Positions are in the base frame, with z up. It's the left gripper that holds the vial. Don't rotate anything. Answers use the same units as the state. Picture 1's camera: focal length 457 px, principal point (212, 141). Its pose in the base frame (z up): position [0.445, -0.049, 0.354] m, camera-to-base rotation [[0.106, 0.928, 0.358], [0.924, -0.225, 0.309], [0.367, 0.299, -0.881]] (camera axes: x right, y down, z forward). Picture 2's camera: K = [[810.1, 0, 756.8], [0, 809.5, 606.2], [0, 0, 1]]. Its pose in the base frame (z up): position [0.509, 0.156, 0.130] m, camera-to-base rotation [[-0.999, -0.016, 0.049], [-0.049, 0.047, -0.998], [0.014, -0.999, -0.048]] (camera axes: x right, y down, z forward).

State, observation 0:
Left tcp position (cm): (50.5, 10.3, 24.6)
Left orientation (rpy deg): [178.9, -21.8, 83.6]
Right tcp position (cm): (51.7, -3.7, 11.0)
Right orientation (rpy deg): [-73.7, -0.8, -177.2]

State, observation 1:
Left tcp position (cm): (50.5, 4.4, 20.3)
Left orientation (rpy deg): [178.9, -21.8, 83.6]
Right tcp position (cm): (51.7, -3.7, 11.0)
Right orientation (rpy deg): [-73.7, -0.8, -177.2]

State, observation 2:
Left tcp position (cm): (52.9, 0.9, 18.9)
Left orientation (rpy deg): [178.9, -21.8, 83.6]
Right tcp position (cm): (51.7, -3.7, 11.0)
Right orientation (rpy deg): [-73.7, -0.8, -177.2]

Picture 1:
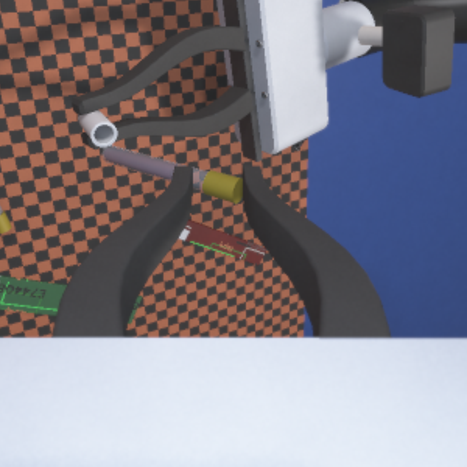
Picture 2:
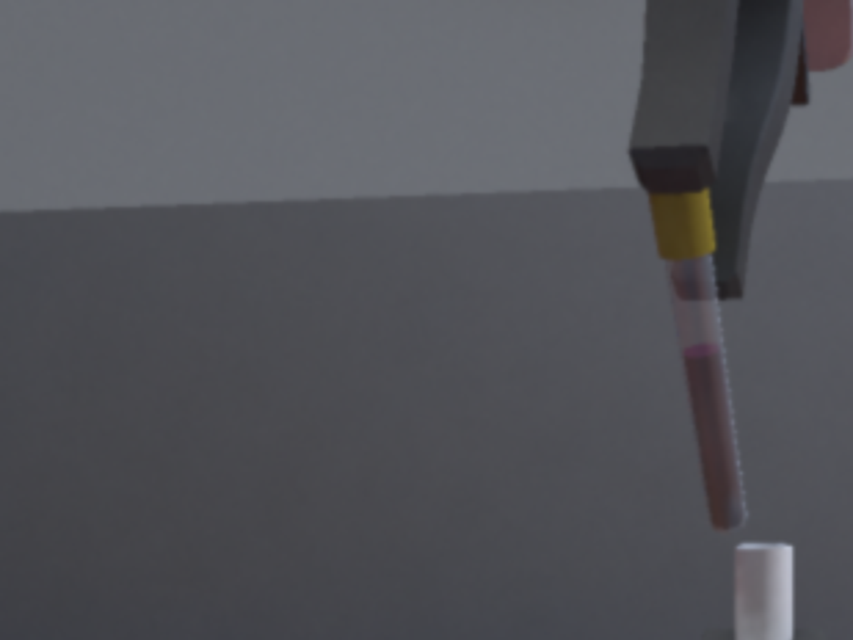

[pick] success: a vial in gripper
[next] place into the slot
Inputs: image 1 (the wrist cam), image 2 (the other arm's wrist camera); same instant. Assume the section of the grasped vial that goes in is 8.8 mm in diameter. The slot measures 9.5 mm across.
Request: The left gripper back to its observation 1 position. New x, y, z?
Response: (50.5, 4.4, 20.3)

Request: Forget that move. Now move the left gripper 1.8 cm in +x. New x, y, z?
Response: (54.7, 0.9, 18.9)
